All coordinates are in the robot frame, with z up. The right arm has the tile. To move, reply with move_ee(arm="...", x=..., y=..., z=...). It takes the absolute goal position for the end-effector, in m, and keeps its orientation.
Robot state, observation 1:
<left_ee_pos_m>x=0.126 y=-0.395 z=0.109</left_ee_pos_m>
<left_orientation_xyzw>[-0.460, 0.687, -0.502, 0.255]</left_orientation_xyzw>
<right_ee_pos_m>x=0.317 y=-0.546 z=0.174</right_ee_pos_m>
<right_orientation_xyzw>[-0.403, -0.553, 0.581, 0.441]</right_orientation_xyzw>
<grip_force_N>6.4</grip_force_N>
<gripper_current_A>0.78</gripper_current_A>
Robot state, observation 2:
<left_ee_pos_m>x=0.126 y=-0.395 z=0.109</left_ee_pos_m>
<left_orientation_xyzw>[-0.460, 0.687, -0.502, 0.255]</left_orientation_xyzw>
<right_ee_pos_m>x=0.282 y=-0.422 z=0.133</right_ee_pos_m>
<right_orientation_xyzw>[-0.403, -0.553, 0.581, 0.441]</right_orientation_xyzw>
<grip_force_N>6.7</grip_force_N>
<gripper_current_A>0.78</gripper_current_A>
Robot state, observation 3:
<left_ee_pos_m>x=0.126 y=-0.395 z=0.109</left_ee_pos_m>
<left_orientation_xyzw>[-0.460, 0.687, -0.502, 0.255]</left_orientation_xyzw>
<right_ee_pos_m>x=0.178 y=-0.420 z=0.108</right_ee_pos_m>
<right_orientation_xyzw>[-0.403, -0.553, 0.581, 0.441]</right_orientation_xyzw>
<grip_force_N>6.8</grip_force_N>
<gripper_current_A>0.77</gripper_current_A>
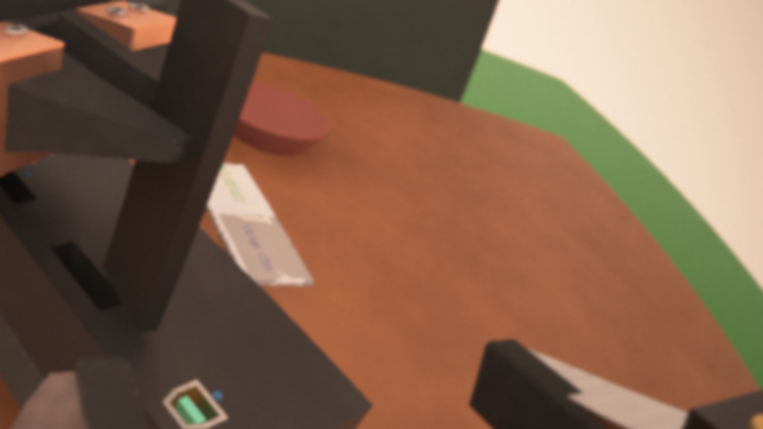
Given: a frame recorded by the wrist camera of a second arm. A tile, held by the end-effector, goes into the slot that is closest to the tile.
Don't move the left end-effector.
move_ee(arm="left", x=0.126, y=-0.395, z=0.109)
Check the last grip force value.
6.8 N
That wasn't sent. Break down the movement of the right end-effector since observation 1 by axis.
x=-0.139 y=0.126 z=-0.066
